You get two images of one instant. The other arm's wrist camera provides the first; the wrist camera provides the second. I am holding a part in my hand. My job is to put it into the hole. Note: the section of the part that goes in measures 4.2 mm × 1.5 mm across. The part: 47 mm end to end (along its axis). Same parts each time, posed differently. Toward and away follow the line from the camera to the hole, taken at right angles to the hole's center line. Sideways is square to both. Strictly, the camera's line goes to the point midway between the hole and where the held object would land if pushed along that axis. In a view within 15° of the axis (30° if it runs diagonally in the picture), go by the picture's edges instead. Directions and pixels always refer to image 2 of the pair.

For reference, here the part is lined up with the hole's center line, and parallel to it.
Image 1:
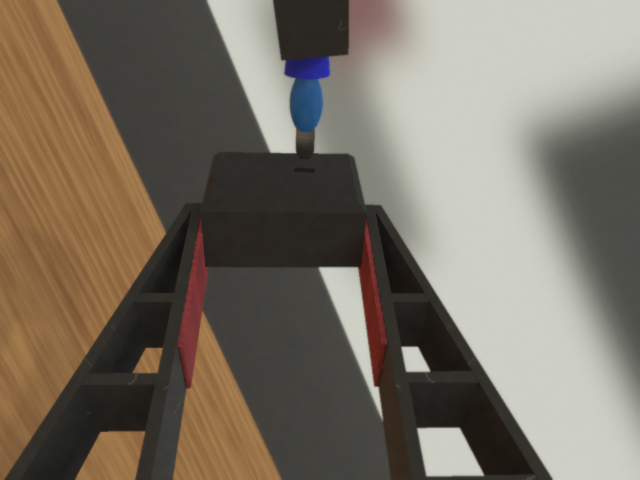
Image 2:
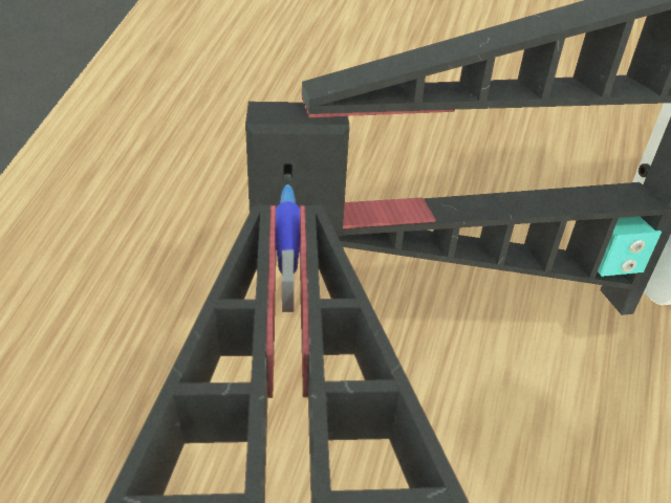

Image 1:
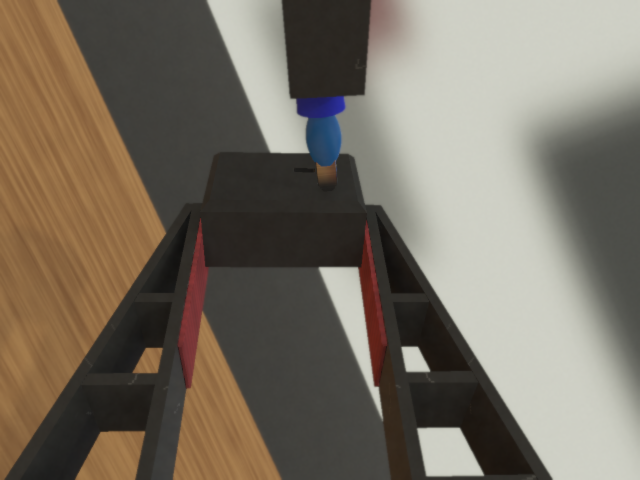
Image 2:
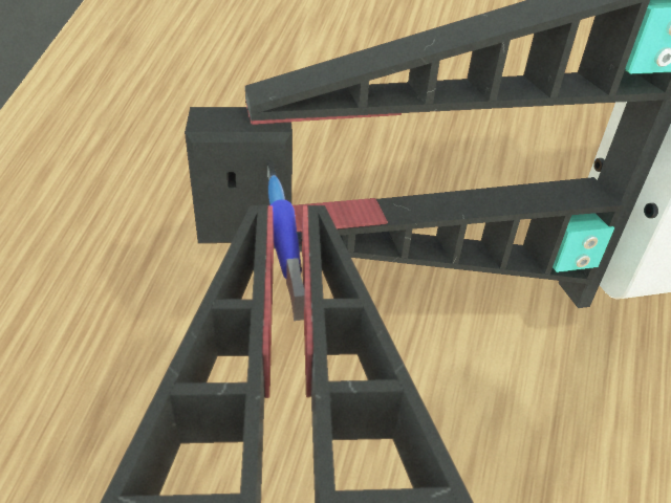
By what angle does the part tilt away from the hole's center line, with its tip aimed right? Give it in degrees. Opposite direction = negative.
-7
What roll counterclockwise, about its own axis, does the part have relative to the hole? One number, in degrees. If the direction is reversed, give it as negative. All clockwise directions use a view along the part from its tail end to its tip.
0
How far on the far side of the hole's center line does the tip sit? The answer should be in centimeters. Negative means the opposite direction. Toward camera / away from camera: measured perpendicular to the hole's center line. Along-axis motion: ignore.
-0.5
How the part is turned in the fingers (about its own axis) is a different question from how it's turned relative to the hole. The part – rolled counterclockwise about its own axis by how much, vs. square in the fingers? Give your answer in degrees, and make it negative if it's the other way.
-1
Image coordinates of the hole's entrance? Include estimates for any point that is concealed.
(231, 180)
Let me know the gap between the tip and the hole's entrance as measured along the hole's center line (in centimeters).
0.0 cm

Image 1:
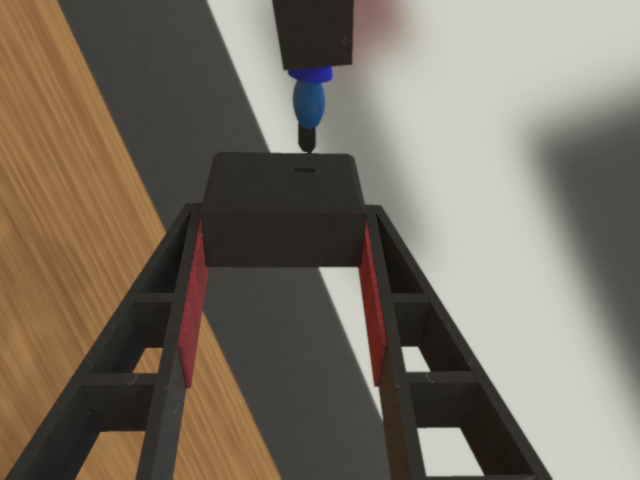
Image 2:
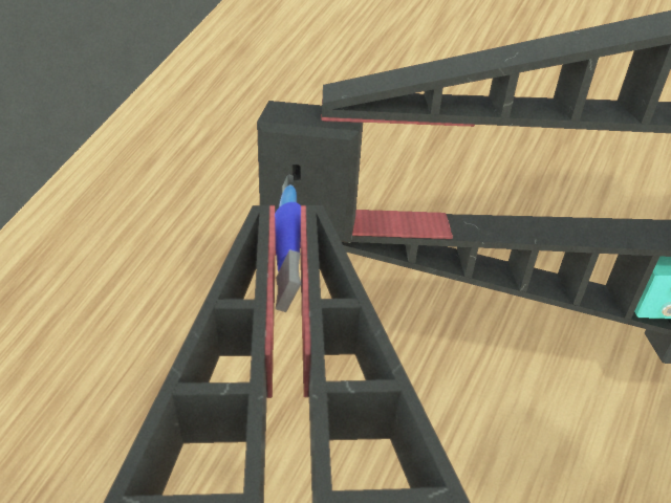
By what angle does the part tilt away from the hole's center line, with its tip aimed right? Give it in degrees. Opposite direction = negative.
-10
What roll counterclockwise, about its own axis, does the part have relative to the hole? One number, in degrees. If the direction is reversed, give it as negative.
-22
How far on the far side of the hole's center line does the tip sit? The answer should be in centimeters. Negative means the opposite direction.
0.0
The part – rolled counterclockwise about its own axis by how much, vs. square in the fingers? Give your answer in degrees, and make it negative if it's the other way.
-22
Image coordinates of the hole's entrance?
(296, 173)
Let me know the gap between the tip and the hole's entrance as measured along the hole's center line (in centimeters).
0.4 cm

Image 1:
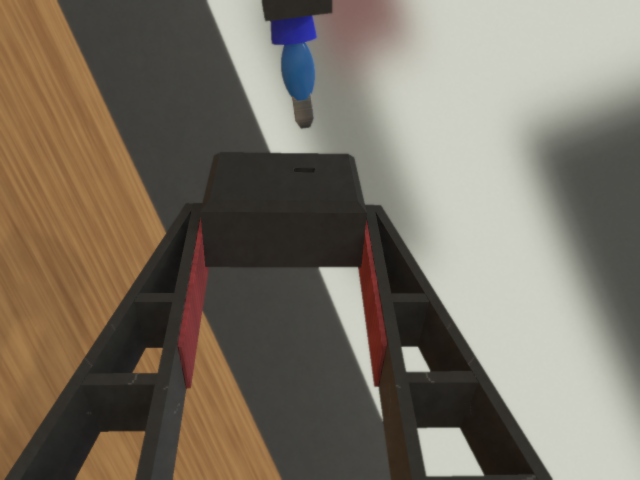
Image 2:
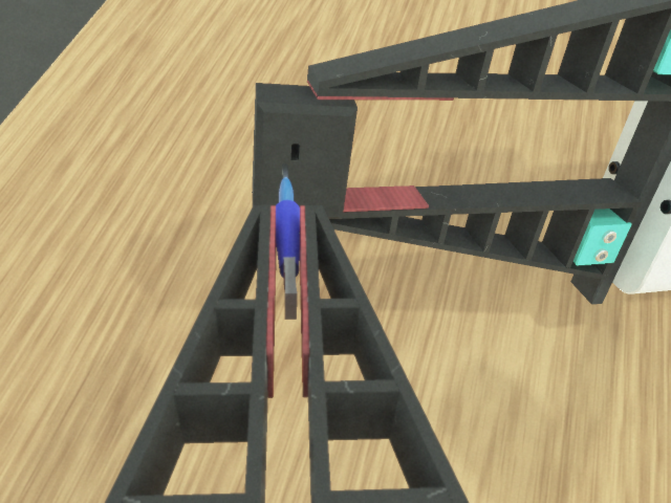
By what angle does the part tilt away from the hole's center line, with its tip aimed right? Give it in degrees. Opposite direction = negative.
+3
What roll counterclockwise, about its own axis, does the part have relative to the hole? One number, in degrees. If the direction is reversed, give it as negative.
+4
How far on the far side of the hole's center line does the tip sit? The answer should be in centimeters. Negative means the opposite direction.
-0.1
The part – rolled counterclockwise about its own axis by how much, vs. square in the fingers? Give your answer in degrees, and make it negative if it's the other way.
0
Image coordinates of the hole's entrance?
(295, 152)
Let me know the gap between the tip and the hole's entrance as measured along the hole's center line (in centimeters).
0.9 cm

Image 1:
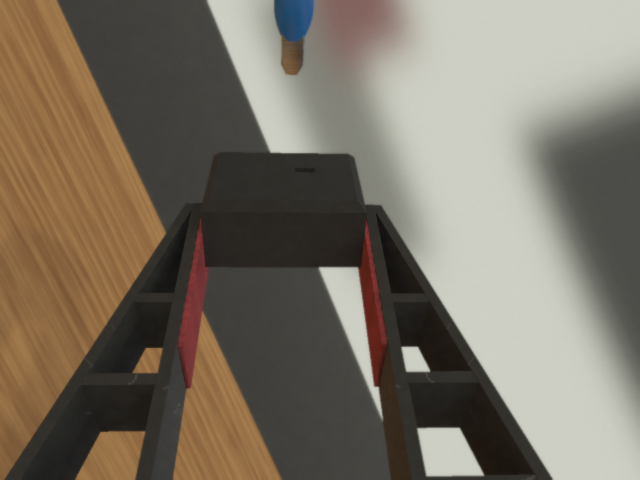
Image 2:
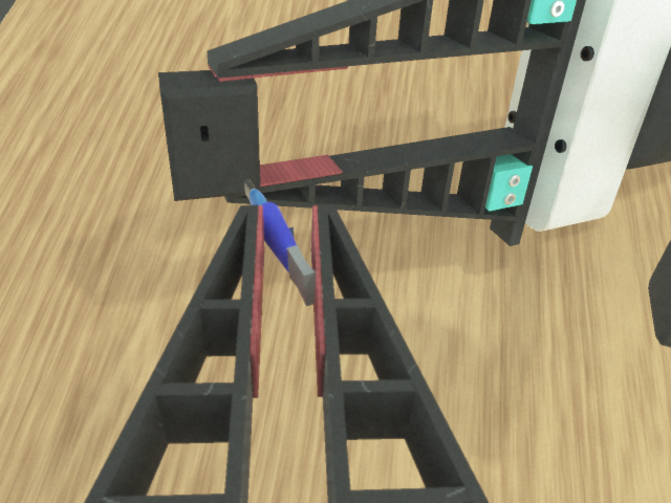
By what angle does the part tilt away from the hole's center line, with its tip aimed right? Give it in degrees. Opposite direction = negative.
-7
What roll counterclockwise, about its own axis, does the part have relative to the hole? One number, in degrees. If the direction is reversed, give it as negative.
+4
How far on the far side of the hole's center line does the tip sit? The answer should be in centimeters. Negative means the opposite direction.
+0.5
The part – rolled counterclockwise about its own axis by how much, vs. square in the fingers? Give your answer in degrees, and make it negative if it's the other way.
+4
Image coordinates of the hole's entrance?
(204, 134)
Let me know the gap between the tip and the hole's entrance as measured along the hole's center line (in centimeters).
2.4 cm
